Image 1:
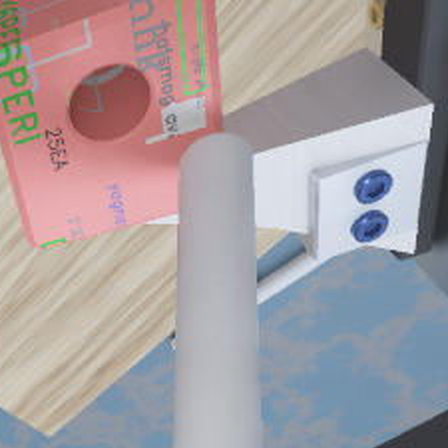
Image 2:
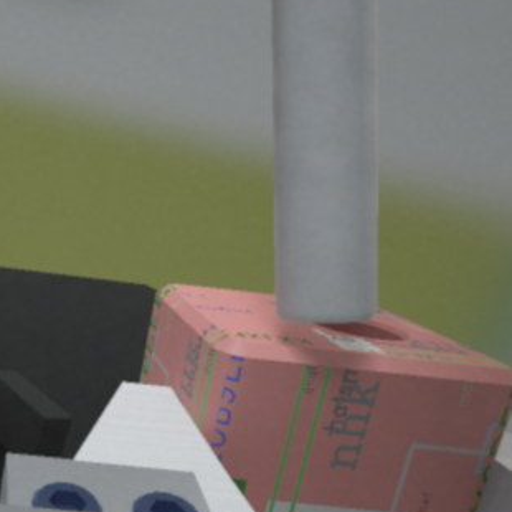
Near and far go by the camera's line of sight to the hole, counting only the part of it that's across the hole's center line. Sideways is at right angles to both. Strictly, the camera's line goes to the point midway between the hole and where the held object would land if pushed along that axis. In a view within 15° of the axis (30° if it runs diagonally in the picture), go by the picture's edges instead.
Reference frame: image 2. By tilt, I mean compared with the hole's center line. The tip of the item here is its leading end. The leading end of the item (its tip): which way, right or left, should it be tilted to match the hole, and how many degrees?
Left, 13.2°
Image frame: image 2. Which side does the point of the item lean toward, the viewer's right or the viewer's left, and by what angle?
The viewer's right, 13.2°
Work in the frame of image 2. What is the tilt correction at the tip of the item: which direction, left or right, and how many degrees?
Left, 13.2°
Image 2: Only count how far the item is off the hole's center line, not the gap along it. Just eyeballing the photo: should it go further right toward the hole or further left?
It should go further right.
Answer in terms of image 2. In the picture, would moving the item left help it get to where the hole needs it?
No
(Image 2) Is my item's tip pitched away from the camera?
No.
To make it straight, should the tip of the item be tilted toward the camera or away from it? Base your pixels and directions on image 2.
The tip should be tilted 4.3° away from the camera.
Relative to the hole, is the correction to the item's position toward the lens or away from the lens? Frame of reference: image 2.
Away from the lens
